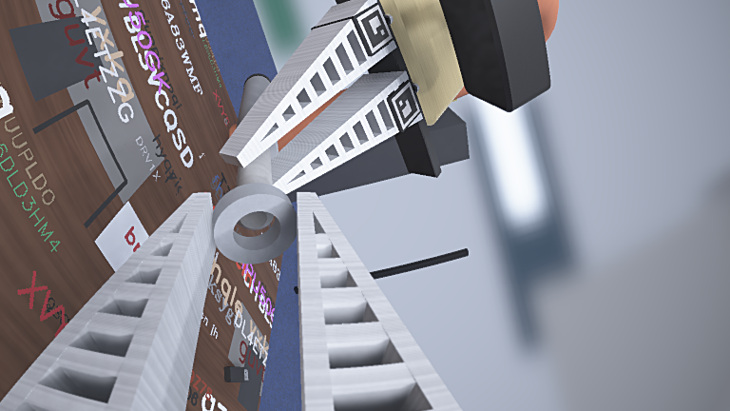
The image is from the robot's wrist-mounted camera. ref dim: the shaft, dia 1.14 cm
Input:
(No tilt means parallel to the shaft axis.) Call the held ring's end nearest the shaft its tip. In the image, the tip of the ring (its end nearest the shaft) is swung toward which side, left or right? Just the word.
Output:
left
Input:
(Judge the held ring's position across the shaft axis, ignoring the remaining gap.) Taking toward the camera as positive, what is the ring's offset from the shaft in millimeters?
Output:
3 mm
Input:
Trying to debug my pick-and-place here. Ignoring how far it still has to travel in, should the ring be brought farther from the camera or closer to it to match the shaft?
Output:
Farther
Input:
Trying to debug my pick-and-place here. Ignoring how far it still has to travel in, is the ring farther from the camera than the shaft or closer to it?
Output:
Closer
